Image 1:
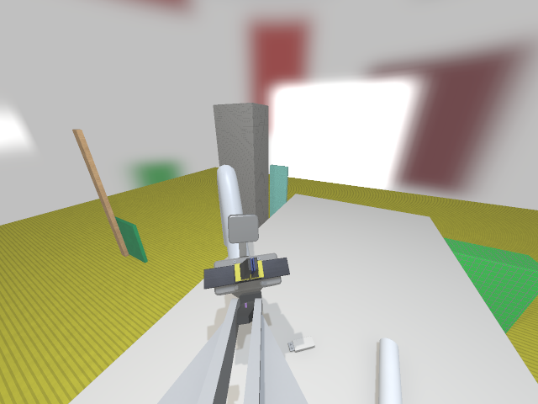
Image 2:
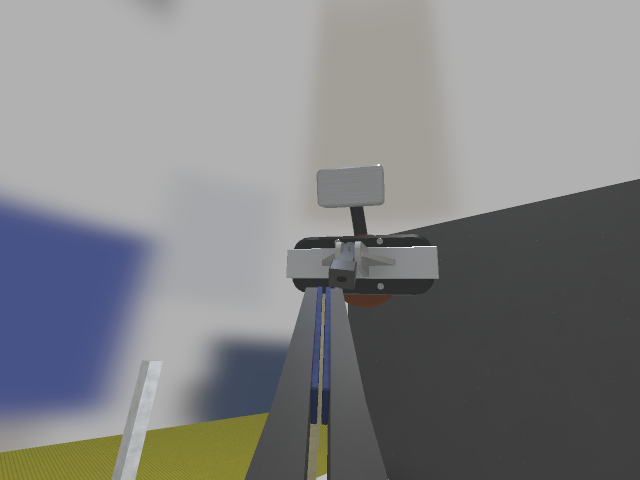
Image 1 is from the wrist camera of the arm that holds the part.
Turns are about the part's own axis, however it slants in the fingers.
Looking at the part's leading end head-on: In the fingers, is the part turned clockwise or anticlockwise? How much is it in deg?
Clockwise, 7 deg
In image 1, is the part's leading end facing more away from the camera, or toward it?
Away
